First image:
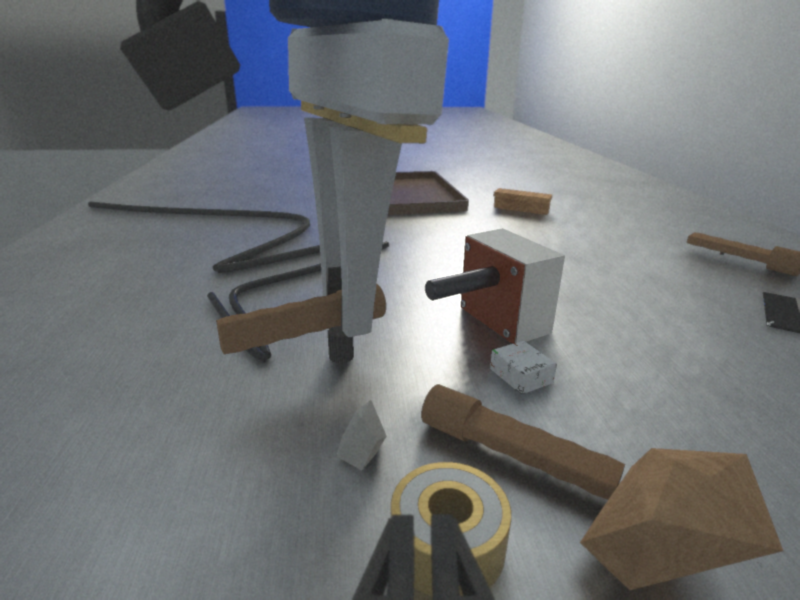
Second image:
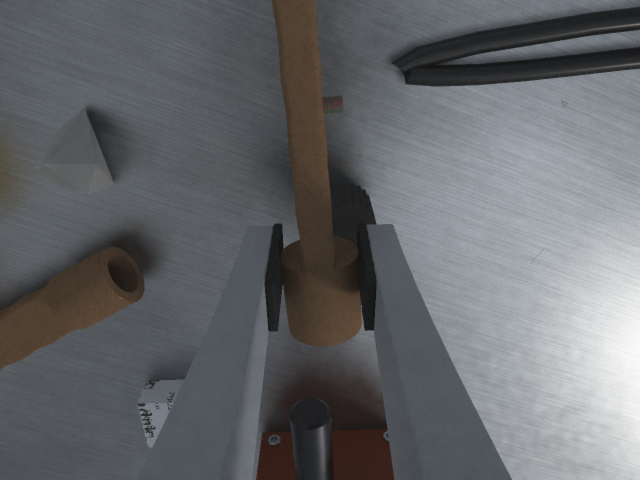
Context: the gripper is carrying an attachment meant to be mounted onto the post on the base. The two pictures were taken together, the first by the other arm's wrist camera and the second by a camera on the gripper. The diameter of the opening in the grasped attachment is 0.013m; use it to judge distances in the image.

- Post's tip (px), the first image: (429, 290)
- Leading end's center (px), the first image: (378, 299)
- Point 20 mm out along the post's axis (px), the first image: (398, 298)
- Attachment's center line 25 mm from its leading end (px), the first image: (336, 309)
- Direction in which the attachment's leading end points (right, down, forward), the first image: [0.86, -0.21, 0.47]
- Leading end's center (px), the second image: (325, 323)
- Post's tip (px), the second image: (310, 411)
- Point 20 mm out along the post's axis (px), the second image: (305, 356)
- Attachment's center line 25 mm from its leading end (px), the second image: (317, 239)
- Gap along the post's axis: 29.3 mm
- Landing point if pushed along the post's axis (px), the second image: (329, 406)
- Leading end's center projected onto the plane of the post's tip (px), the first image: (423, 289)
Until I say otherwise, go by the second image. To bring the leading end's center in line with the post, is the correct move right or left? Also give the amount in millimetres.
5.8 mm left
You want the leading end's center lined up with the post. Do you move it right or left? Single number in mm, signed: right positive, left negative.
-5.8
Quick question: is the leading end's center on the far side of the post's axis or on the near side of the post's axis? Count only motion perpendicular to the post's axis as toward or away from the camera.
Far side
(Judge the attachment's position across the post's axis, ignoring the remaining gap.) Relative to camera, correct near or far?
Near
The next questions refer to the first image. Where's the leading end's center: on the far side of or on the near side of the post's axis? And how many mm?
5.7 mm to the far side
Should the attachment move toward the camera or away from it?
toward
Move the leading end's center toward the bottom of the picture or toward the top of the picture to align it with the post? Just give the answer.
Down
